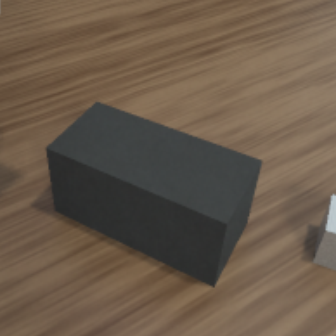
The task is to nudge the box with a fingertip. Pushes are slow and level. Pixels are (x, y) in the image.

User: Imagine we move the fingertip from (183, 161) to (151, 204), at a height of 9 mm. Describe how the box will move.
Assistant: It slides along with almost no turn.

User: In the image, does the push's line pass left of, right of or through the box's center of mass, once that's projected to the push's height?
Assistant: Through it

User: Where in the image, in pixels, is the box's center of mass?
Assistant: (151, 187)
